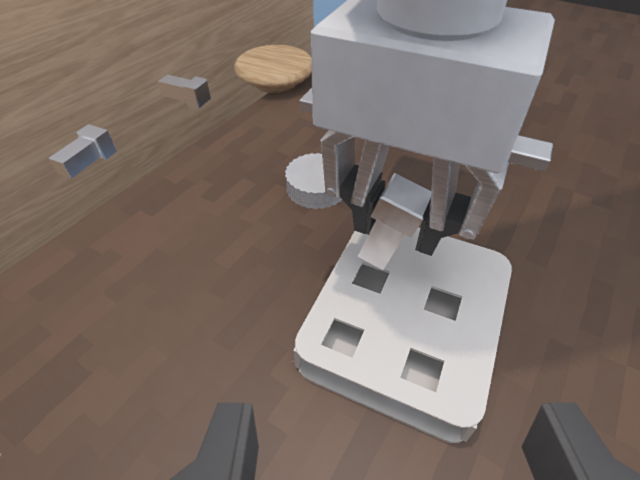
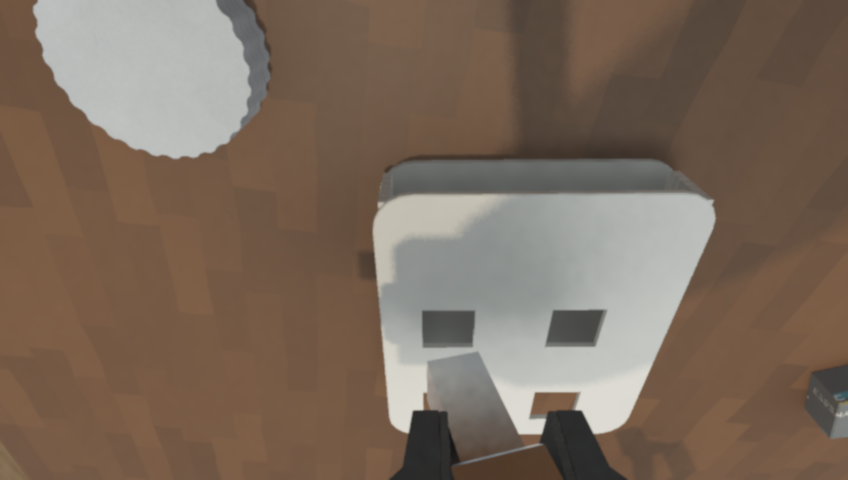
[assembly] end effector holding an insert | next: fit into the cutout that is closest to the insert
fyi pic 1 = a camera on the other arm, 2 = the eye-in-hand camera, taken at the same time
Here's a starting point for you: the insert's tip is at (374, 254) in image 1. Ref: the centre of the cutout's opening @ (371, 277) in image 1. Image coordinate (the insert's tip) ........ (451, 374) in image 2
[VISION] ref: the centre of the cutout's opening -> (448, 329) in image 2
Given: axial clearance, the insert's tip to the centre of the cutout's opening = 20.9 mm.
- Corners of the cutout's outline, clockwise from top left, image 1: (362, 261), (390, 271), (380, 294), (351, 283)
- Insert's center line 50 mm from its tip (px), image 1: (408, 195)
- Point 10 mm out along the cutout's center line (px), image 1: (372, 267)
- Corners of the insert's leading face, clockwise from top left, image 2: (426, 360), (478, 350), (475, 387), (426, 397)
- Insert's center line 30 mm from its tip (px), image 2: (486, 461)
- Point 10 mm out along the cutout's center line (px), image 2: (449, 351)
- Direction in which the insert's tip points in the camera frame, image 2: [-0.24, -0.49, 0.84]
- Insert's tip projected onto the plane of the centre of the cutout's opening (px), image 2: (448, 326)
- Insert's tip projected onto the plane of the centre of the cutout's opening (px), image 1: (372, 275)
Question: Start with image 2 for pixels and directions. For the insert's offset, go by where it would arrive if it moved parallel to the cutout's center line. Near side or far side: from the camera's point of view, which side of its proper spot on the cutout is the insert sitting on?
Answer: Near side
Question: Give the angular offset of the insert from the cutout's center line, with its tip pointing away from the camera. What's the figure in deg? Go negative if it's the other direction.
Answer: 3
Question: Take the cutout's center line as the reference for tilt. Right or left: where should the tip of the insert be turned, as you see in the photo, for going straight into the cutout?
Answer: right
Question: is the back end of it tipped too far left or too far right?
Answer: right
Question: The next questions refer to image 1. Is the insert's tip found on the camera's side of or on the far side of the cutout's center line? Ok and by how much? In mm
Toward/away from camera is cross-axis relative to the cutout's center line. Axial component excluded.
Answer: Far side, 1.5 mm
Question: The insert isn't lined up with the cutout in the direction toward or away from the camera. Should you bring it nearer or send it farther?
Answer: Nearer
